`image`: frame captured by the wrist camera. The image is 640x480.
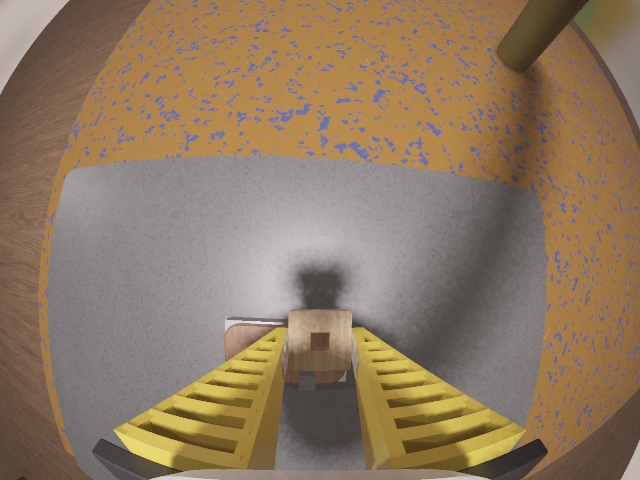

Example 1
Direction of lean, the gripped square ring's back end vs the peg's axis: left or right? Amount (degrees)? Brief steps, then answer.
Leading end at [319, 338]
10 mm back along its center line: [320, 343]
If it were straight, that would be at [320, 343]
The difference has a component of 0.3 px left
At about 2.65 px/mm, that's 0.3 / 2.65 = 0.1 mm
Its back end leans asin(0.1 / 10) = 1° that way, so its leading end points right
Answer: 1° left
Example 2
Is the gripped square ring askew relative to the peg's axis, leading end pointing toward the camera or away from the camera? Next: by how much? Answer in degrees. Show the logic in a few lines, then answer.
If it were straight, the gripped square ring would be seen about 13° from end-on
It's seen about 13° from end-on
Its back end leans 13 - 13 = 0°
Answer: 0°
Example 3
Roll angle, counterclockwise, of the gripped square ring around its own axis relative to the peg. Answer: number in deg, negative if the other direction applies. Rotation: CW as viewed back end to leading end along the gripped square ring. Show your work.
Across its leading end, its midline runs from [290, 338] to [349, 337]
Matched to the peg, that would run from [290, 338] to [349, 337]
So it's rolled about 0°
Answer: 0
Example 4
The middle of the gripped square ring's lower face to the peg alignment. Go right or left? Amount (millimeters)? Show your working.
Leading end at [319, 338], peg at [307, 383]
Gap along the axis ≈ 2.6 mm
Pushed straight on, it lands at [319, 337]
Its miss has a component of 14.0 px right
Scale that way ≈ 2.33 px/mm
Offset = 14.0 / 2.33 = 6.0 mm
Answer: 6.0 mm left
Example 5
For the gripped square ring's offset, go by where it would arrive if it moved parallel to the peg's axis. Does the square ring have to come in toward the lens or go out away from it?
out
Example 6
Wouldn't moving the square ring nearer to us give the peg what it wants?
No
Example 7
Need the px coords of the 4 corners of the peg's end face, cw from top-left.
[298, 376], [315, 376], [315, 390], [299, 390]
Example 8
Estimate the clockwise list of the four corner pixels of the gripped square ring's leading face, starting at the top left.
[289, 309], [349, 308], [348, 365], [290, 365]
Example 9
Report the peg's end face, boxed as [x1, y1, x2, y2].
[298, 376, 315, 390]
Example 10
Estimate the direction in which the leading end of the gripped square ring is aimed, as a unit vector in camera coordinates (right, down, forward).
[-0.02, 0.16, 0.99]
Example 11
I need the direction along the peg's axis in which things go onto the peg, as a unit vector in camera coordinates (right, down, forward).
[-0.03, 0.16, 0.99]
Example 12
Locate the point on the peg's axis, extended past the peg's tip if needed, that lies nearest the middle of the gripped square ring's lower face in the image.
[307, 385]
